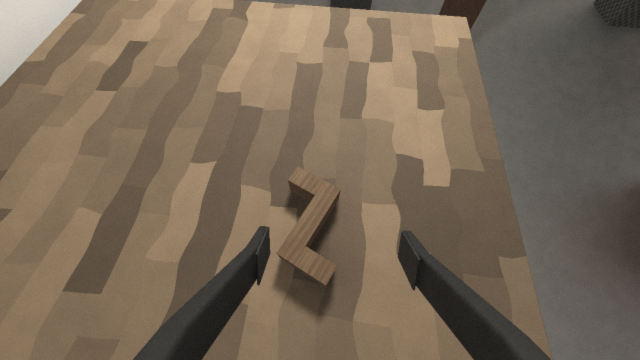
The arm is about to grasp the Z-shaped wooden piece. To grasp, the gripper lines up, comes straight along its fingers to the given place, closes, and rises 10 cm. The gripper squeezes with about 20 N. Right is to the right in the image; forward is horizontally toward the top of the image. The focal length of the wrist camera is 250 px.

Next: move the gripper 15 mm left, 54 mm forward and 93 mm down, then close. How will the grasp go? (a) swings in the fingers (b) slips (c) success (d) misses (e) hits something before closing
c

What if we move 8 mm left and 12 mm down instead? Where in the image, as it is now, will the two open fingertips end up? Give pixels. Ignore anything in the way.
(261, 244) and (382, 247)

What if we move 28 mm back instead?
(265, 285) and (405, 290)
